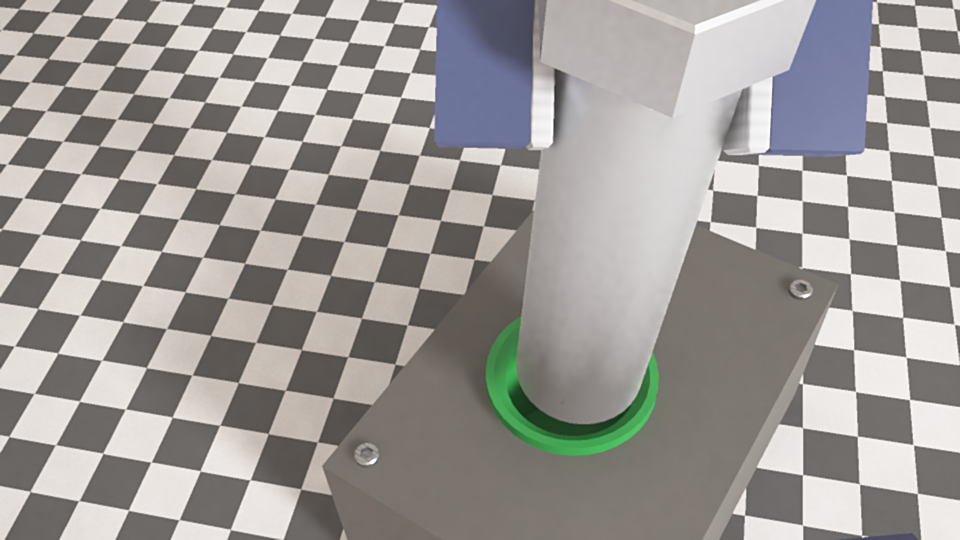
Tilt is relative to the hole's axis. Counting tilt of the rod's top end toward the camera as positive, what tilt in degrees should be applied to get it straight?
-4°
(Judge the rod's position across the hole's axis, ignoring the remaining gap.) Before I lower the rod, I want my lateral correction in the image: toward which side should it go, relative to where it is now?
The left.
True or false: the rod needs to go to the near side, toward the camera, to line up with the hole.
False
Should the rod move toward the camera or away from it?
away
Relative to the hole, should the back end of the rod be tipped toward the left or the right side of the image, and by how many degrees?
Toward the left side, 4 degrees
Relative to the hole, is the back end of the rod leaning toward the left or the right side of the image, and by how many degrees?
Toward the right side, 4 degrees
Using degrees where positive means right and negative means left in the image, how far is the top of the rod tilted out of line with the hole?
4°
